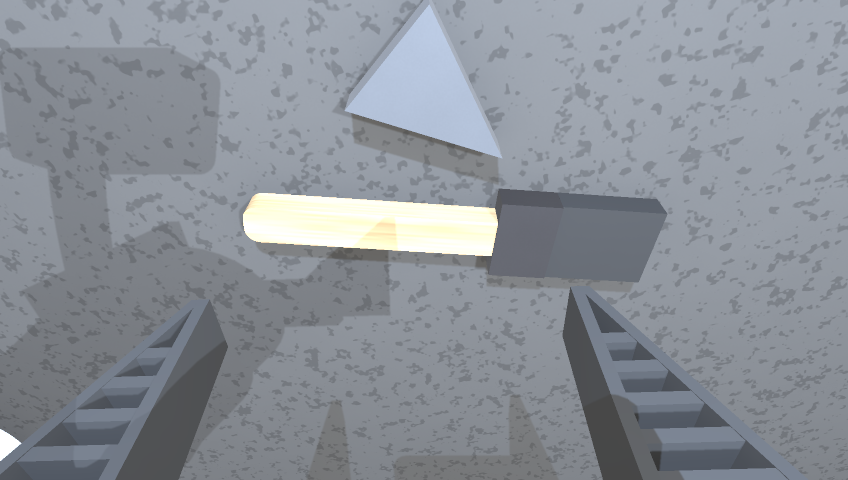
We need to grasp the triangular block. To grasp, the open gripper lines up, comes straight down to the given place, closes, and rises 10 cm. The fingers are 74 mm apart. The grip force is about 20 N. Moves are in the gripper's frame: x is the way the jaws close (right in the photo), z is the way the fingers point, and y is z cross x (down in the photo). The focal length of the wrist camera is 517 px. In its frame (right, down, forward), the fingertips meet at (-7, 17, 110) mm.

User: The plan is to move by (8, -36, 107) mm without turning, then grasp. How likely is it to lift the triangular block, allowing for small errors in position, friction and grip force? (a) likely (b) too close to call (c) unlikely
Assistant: b

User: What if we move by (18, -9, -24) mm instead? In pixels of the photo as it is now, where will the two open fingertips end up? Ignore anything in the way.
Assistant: (266, 385) and (721, 371)

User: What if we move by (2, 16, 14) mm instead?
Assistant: (260, 328) and (554, 318)

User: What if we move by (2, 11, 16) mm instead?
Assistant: (258, 308) and (553, 298)

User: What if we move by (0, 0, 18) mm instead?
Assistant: (242, 270) and (549, 259)
